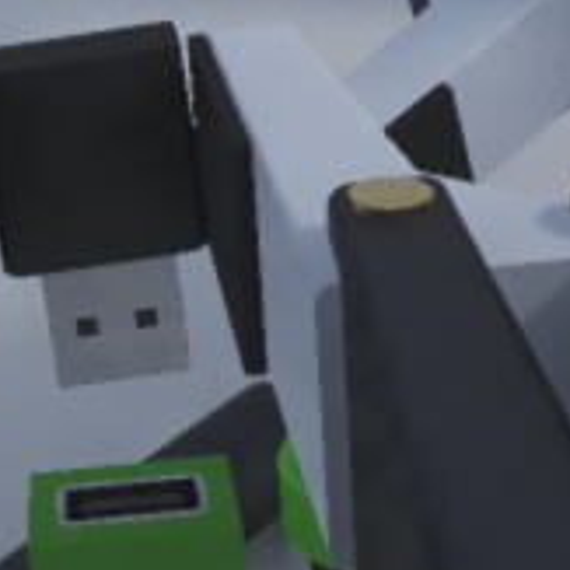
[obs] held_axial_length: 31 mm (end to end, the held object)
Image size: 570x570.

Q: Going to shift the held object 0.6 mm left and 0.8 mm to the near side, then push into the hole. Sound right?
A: Not yet. Swing the held object's back end 3° right, pivoting on its tip. Then make that move, and slide it straight in.
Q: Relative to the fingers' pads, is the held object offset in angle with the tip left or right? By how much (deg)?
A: Right, 3°
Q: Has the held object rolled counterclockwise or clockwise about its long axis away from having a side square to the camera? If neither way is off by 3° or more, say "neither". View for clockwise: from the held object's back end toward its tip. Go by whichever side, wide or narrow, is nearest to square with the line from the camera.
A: neither
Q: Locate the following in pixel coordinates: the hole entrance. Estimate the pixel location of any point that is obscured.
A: (131, 499)
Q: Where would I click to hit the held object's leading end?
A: (124, 367)
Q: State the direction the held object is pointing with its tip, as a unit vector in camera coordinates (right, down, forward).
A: [0.15, 0.96, 0.25]
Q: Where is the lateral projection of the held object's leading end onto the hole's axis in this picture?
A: (118, 372)
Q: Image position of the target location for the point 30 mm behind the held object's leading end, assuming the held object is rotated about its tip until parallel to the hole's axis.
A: (93, 52)
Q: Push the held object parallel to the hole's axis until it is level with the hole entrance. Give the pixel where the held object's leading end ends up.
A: (137, 494)
